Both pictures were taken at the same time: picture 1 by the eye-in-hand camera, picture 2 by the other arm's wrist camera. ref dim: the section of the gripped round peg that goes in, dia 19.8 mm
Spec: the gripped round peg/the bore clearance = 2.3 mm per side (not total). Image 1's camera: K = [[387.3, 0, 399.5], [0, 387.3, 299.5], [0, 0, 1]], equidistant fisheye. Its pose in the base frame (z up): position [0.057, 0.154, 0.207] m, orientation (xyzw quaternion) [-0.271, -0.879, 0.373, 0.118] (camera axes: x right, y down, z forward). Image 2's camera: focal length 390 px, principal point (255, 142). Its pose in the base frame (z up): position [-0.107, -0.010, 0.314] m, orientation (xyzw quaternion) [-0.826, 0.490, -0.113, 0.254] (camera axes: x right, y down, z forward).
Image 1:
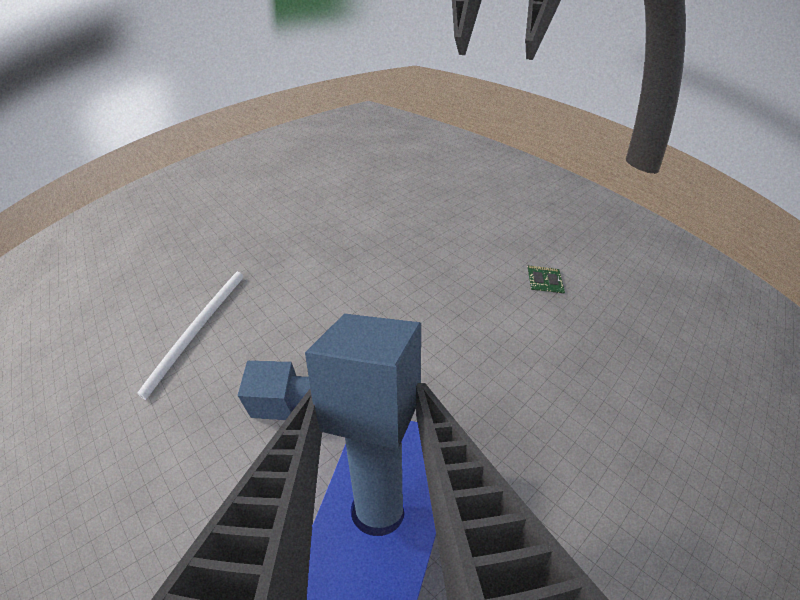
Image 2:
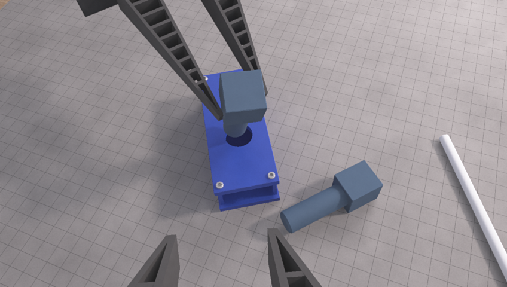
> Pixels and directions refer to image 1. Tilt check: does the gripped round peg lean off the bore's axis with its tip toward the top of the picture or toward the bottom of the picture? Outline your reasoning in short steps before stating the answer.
Tip at (379, 511)
50 mm back along its center line: (372, 425)
If it were straight, that would be at (373, 471)
The difference has a component of 49.9 px toward the top of the picture
At about 2.73 px/mm, that's 49.9 / 2.73 = 18.3 mm
Its rear end leans asin(18.3 / 50) = 21° that way, so its tip points toward the bottom of the picture
=> Down

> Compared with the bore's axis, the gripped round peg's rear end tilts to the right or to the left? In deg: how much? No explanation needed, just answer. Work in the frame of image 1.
1° left

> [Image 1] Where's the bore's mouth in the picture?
(377, 510)

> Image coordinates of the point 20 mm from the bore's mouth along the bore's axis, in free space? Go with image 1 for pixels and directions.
(375, 498)

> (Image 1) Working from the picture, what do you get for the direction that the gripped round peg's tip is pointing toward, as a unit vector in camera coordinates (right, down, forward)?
[0.02, 0.92, 0.38]

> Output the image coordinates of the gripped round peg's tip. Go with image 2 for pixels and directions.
(234, 126)

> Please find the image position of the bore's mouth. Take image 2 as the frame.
(238, 135)

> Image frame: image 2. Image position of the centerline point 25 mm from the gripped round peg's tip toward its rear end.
(236, 117)

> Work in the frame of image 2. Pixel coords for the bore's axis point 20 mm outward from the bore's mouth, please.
(236, 121)

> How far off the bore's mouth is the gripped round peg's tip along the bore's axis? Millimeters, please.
10.3 mm

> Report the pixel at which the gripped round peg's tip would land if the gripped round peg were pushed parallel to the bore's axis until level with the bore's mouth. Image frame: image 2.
(235, 133)

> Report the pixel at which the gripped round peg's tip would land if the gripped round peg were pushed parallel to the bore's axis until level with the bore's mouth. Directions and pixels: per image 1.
(380, 517)

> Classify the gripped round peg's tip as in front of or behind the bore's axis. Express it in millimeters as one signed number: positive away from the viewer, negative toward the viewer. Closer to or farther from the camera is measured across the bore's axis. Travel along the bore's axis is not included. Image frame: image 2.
2.5
